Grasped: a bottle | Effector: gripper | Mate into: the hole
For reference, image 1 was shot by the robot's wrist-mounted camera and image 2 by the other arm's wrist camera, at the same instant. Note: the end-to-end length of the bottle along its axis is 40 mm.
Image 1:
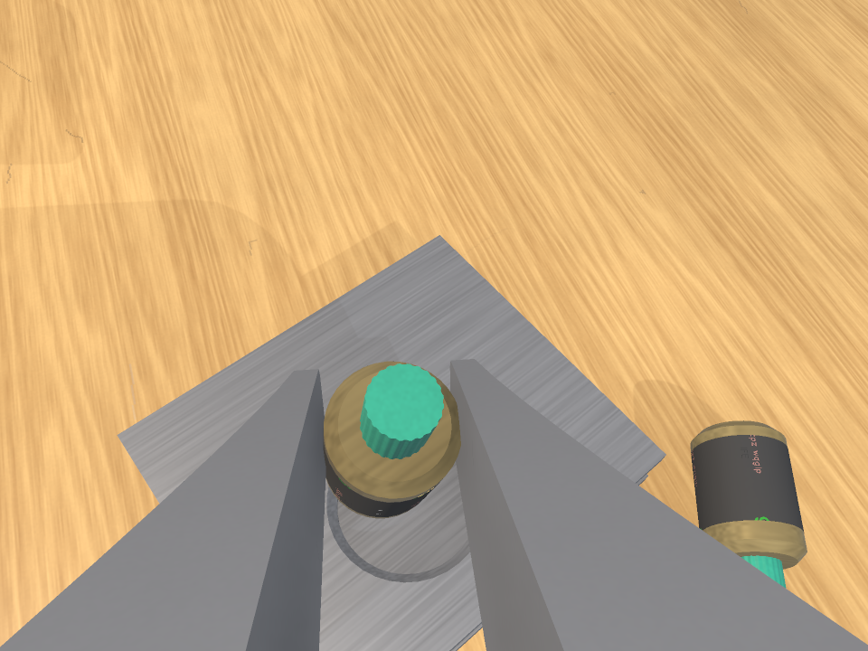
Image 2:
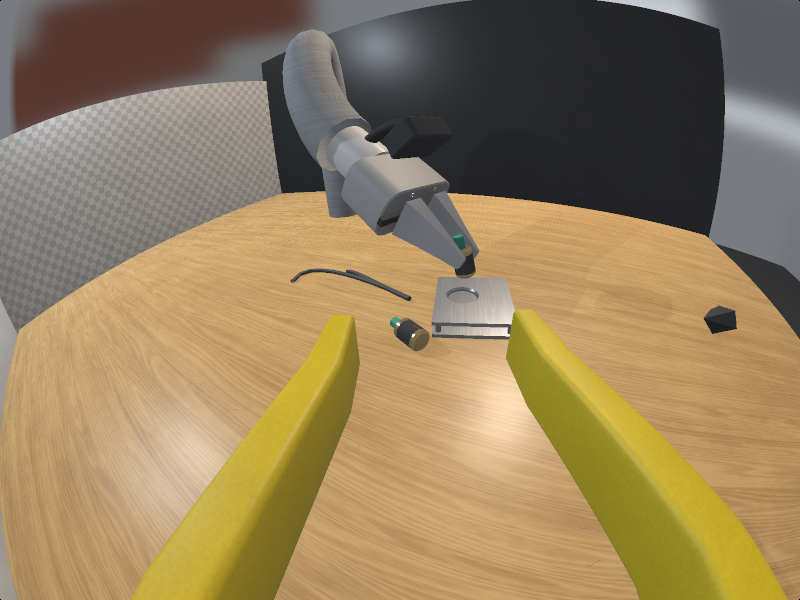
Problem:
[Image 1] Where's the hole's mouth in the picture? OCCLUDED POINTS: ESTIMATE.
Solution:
(407, 498)
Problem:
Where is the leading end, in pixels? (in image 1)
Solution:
(380, 461)
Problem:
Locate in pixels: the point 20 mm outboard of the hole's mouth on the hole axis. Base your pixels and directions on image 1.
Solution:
(407, 463)
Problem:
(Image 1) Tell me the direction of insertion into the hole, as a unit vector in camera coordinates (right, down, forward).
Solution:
[-0.03, 0.53, 0.85]
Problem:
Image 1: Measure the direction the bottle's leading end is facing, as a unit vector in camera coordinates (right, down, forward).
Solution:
[-0.15, 0.37, 0.92]
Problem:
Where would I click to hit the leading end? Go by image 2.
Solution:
(466, 274)
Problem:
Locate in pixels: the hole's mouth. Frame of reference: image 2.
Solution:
(462, 294)
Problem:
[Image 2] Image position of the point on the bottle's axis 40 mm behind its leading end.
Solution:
(458, 236)
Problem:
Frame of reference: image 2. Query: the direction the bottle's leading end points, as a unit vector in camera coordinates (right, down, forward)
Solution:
[0.27, 0.85, 0.44]
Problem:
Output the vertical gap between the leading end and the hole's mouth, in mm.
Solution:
20.8 mm
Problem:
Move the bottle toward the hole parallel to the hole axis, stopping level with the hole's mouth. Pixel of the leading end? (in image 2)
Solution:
(465, 293)
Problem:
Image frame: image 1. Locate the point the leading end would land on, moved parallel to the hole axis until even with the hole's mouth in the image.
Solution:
(383, 498)
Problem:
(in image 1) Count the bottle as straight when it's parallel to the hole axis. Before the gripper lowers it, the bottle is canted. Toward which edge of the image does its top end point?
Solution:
Right
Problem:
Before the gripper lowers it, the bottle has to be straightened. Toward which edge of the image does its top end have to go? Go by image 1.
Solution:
Left
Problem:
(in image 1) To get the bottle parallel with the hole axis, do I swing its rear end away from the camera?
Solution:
yes
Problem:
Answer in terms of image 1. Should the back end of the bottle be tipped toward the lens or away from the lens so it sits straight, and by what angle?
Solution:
Away from the lens, 10°
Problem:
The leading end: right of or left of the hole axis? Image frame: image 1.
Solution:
left
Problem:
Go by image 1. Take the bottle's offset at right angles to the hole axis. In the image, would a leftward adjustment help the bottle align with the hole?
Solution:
No
